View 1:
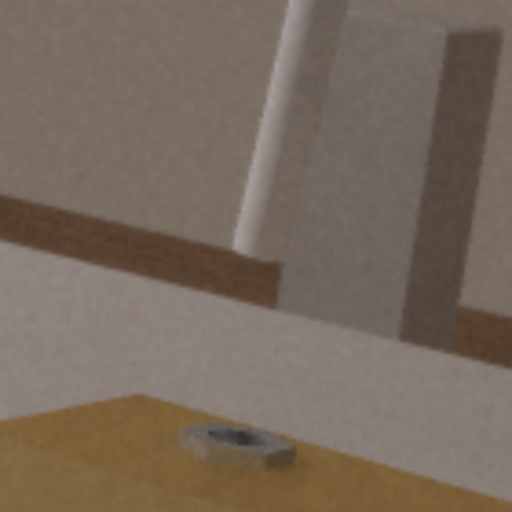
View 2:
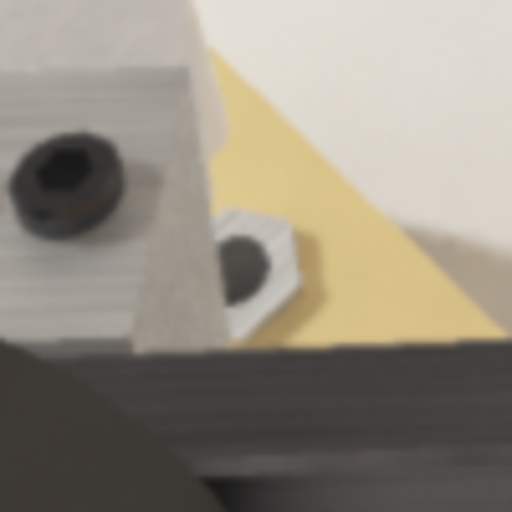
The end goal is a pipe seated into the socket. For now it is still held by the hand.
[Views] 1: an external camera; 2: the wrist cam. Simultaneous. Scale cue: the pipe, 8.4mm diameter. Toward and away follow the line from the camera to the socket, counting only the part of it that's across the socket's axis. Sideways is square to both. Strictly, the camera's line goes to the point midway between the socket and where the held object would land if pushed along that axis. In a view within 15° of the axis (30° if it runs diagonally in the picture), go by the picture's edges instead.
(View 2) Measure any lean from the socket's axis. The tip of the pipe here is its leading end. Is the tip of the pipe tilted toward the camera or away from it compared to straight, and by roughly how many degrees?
Away from the camera, 6°
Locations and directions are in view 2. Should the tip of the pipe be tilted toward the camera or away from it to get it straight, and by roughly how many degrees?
Toward the camera, 6°
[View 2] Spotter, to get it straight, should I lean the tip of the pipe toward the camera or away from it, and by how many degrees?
Toward the camera, 6°
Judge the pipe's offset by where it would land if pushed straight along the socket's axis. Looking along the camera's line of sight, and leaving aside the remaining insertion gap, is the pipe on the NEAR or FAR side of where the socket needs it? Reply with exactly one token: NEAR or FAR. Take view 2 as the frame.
FAR
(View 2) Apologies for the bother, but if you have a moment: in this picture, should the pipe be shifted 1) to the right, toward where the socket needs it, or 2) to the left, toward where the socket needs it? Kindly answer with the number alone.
2
